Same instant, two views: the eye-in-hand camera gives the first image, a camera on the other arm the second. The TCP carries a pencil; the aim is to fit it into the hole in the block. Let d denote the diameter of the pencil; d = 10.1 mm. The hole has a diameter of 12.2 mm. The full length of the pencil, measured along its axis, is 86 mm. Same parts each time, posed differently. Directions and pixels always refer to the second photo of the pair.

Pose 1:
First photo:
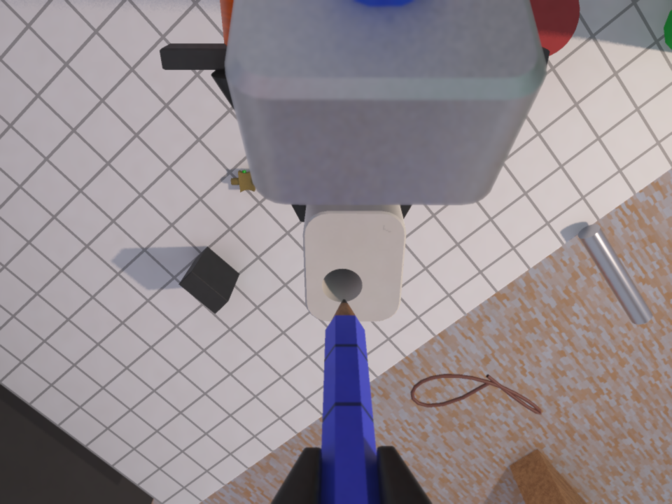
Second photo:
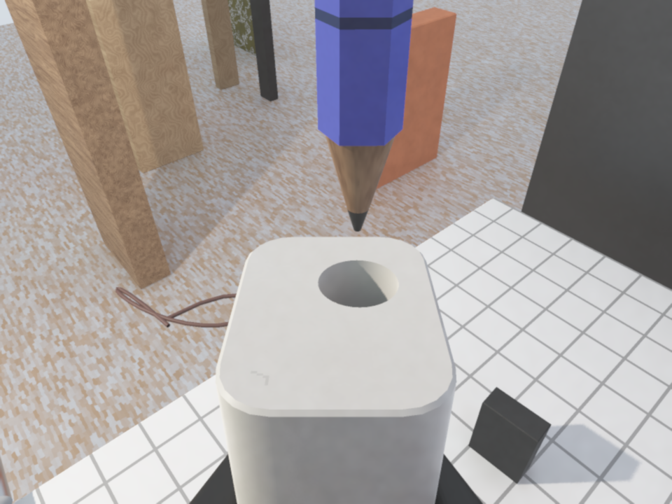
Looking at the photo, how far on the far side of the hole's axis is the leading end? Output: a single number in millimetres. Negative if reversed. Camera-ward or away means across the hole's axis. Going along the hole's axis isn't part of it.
-2
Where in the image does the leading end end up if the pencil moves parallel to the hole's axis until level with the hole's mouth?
[355, 289]

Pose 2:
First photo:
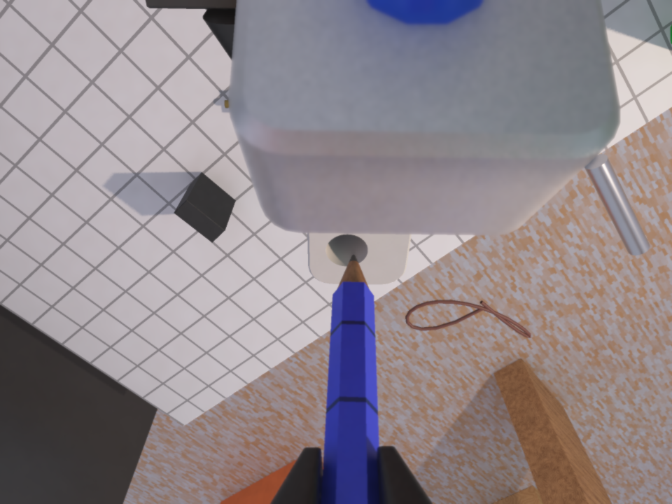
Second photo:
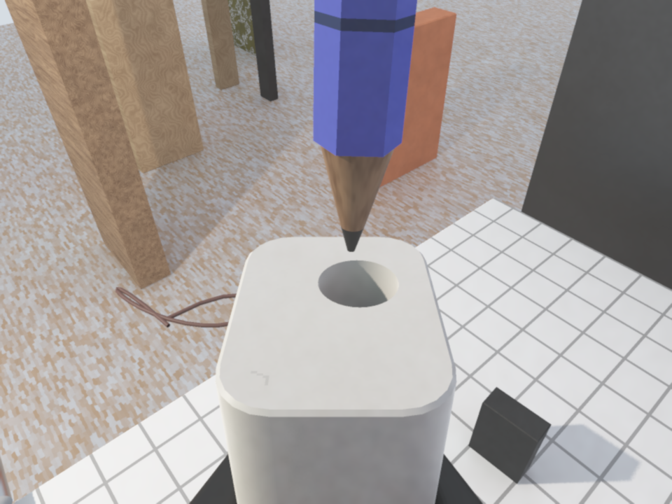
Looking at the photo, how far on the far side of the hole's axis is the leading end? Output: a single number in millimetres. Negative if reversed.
-7
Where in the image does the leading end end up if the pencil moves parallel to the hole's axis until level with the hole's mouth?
[349, 310]

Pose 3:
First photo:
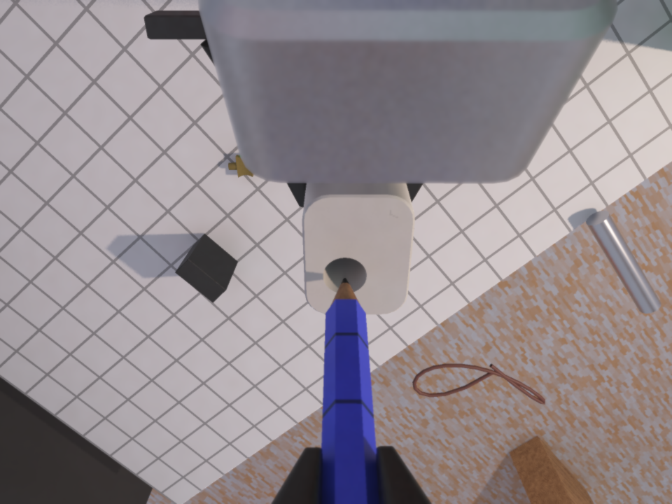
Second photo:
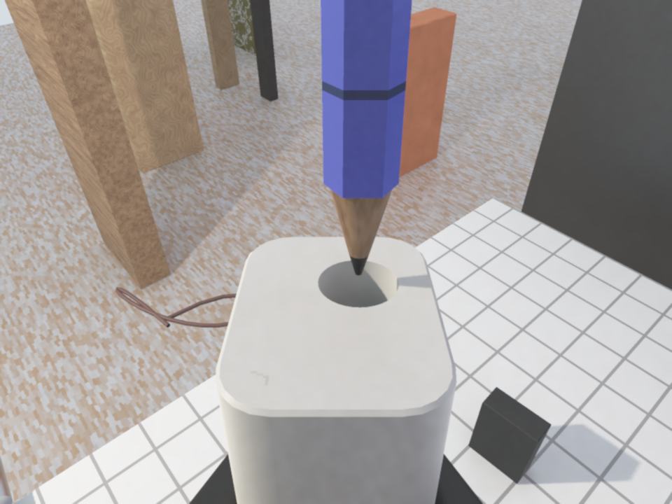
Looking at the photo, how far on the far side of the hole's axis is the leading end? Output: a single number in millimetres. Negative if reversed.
0
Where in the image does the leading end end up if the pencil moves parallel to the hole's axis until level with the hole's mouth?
[358, 282]

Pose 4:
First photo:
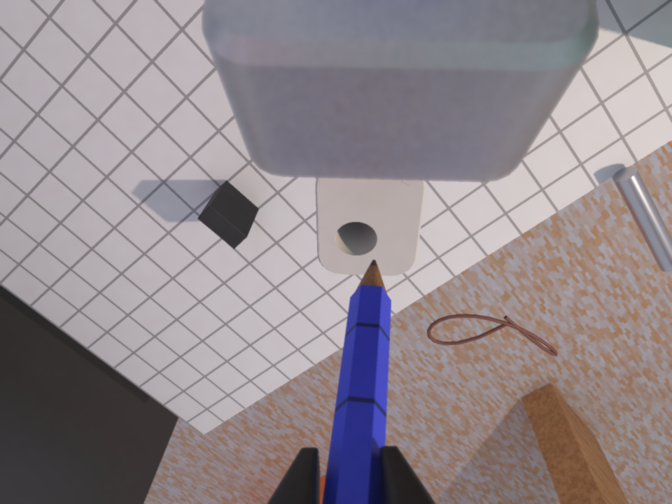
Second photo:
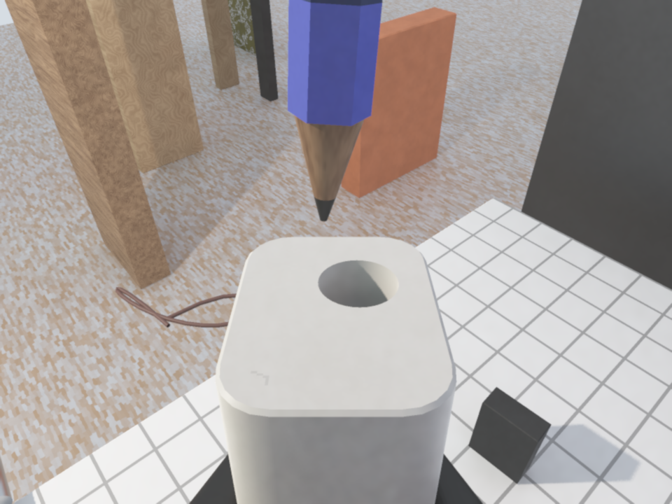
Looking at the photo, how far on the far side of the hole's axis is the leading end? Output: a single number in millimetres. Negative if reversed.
-2
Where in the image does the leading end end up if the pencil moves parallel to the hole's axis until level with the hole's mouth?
[324, 288]
